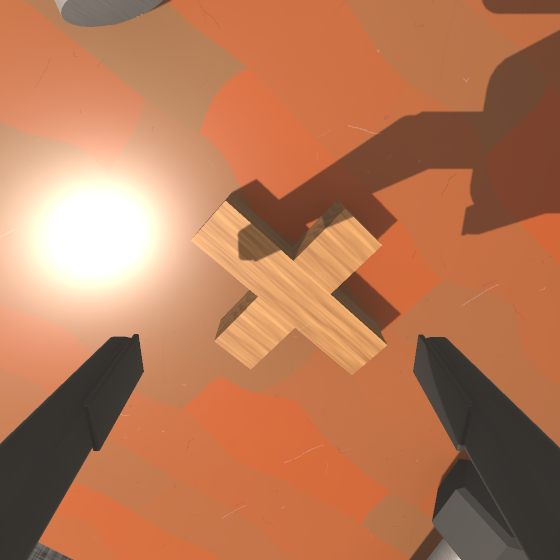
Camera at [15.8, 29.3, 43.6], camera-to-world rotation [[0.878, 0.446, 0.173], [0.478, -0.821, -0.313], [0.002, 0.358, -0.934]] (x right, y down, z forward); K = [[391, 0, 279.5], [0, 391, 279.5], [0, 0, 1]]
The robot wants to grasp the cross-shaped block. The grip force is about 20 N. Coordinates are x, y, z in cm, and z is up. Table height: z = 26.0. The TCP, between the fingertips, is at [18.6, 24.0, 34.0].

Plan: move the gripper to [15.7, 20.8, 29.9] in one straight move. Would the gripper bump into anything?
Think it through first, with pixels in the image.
Path of the gripper's tip: [278, 353] to [174, 331]
Height above the table: 8.0 cm to 3.9 cm
Nothing is in the way.
Answer: No

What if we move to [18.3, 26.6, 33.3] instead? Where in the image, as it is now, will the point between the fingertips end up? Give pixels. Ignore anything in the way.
[311, 267]

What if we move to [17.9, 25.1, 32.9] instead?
[276, 298]

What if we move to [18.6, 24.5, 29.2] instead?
[283, 281]

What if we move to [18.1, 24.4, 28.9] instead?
[272, 275]
